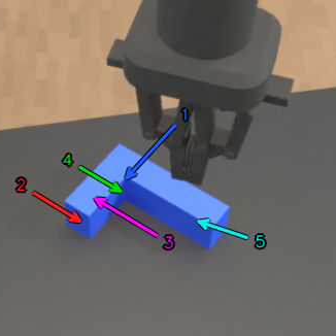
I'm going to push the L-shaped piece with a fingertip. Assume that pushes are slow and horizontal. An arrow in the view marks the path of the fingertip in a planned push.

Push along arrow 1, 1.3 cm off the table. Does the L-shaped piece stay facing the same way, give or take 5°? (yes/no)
no
